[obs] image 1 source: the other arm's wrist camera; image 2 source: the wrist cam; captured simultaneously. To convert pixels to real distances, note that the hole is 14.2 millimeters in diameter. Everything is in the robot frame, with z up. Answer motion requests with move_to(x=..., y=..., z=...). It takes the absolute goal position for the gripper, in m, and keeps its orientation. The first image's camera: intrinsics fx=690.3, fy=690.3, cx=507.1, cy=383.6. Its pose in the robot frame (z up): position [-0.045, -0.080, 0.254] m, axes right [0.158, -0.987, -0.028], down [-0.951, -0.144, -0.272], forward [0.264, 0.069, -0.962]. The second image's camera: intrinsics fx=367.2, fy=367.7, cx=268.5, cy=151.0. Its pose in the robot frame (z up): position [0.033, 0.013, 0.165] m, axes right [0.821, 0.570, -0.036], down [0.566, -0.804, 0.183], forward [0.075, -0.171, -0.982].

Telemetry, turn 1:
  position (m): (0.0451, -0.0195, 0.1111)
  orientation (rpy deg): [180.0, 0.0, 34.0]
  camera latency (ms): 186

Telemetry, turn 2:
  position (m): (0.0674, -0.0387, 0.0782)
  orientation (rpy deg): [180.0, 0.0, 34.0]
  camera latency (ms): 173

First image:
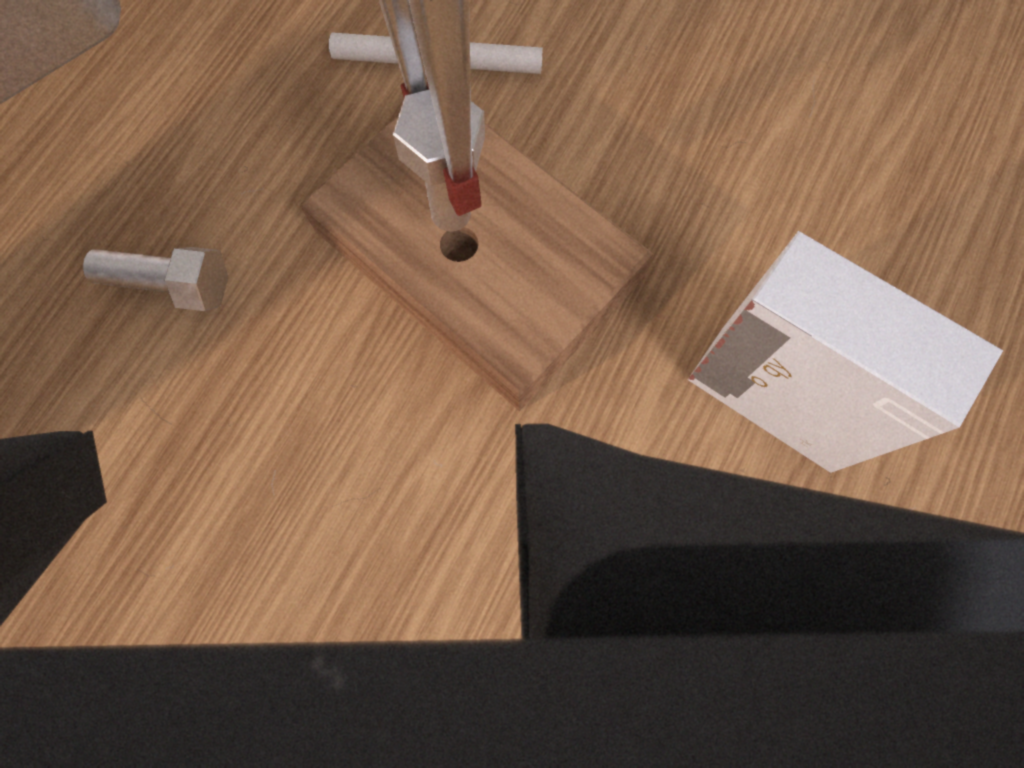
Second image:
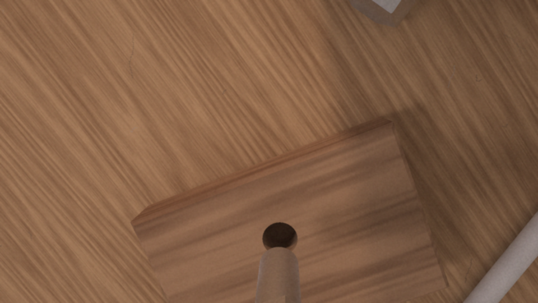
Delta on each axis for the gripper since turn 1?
(0.0223, -0.0192, -0.0329)

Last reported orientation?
[180.0, 0.0, 34.0]
